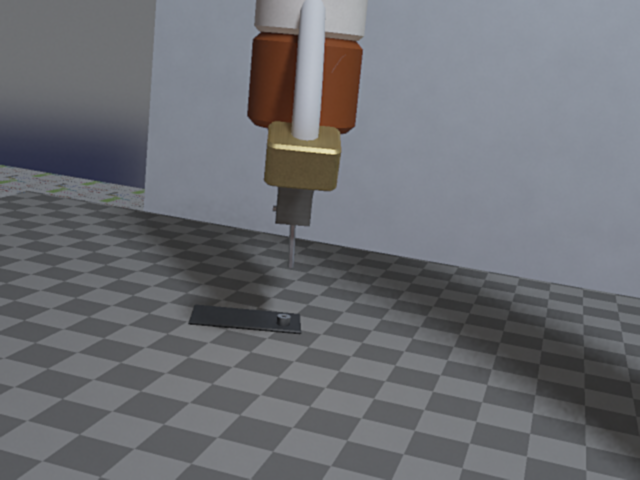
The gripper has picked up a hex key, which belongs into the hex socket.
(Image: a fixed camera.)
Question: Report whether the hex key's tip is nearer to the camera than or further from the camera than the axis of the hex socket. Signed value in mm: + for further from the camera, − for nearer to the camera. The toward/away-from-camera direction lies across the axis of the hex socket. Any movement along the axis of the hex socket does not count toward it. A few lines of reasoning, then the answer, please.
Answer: Lower end at (290, 267), hex socket at (284, 316)
Gap along the axis ≈ 33.9 mm
Pushed straight in, it lands at (285, 319)
Its miss has a component of 3.7 px nearer to the camera
Scale that way ≈ 0.51 px/mm
Offset = 3.7 / 0.51 = 7.3 mm
Answer: -7.3
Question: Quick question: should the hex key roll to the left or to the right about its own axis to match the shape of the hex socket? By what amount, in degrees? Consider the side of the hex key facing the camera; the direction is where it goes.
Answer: Hard to tell from this view: somewhere between 49° left and 28° right. A closer look or another angle would help.
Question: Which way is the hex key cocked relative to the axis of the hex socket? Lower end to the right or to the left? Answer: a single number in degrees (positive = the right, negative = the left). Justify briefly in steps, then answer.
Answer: Lower end at (290, 267)
20 mm back along its center line: (292, 235)
If it were straight, that would be at (293, 235)
The difference has a component of 1.5 px to the left
At about 1.65 px/mm, that's 1.5 / 1.65 = 0.9 mm
Its top leans asin(0.9 / 20) = 3° that way, so its lower end points to the right
Answer: 3
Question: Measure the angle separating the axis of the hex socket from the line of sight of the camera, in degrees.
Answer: 72°
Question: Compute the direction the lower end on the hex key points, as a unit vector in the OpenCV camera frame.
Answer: [-0.06, 0.97, 0.22]
